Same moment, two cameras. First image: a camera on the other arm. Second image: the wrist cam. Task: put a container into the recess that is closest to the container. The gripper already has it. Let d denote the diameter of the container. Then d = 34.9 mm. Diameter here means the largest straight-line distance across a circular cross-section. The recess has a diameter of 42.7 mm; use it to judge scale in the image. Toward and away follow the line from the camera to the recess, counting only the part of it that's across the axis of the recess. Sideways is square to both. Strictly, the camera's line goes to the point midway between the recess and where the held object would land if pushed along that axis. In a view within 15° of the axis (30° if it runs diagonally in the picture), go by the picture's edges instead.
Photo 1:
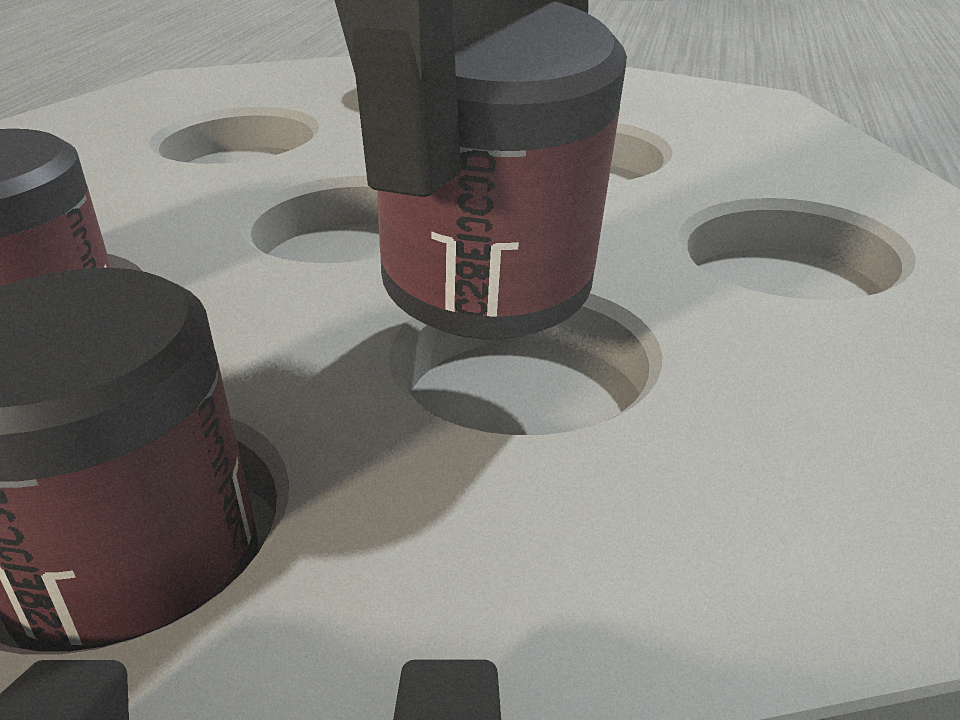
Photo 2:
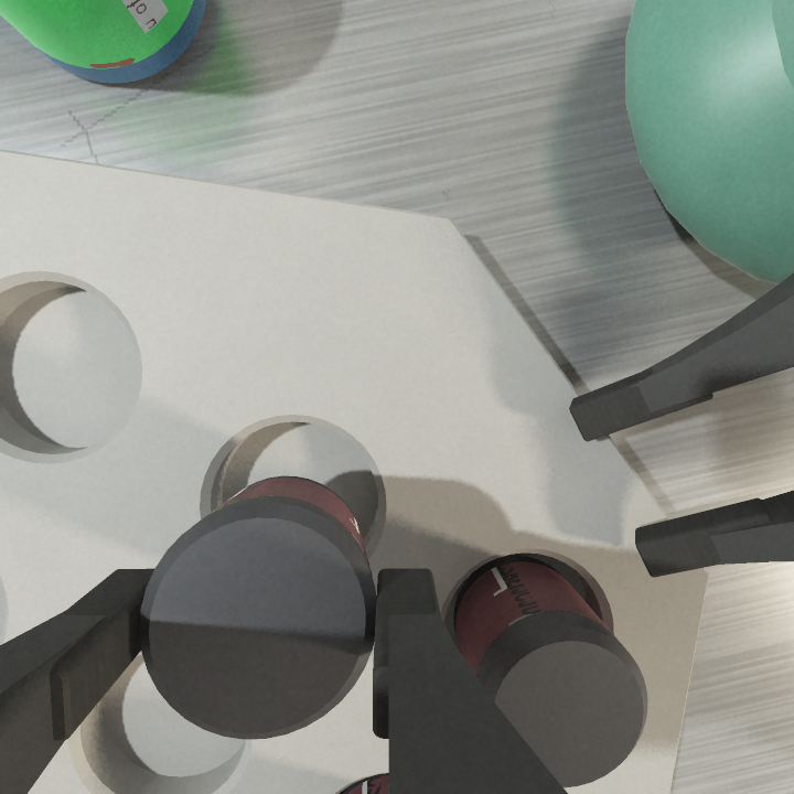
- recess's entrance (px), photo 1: [524, 350]
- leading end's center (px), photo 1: [486, 280]
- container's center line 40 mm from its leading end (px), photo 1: [499, 43]
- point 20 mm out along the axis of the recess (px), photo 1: [524, 245]
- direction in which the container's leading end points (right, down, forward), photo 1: [-0.04, 0.75, 0.66]
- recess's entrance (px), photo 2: [293, 507]
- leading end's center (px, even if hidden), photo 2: [286, 551]
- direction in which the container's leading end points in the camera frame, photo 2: [-0.13, 0.05, 0.99]
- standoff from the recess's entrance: 12.3 mm
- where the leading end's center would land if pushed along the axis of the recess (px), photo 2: [294, 533]
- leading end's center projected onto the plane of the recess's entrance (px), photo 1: [488, 342]
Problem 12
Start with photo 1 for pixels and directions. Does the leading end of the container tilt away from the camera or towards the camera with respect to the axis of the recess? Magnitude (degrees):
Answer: away, 8°
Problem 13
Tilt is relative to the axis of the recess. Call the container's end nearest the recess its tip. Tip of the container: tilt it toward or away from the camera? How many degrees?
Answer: Toward, 8°
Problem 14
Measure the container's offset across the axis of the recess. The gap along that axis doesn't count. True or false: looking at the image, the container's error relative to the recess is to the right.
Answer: False
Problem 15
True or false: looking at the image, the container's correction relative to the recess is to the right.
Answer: True
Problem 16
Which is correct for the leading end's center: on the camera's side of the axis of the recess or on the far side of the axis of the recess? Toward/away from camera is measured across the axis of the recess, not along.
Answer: far side
